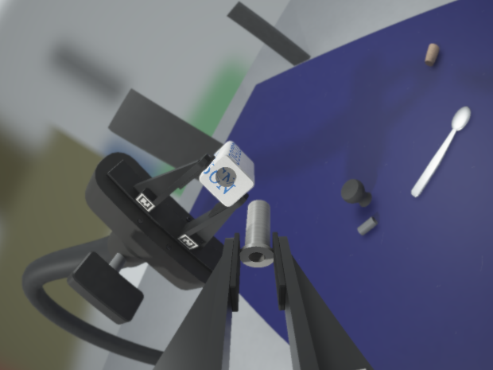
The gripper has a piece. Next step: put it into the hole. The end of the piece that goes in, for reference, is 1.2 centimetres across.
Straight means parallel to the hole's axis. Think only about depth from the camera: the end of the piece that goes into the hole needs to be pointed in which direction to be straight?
Away from the camera
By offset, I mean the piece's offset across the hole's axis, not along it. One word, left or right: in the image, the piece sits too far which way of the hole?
right
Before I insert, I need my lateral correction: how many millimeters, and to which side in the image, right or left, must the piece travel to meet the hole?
20.9 mm, left
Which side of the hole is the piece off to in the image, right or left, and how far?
Right, 20.9 mm
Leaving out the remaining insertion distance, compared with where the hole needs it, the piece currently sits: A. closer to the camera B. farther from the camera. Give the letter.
B
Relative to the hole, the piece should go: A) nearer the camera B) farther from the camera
A
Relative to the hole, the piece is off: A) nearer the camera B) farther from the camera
B
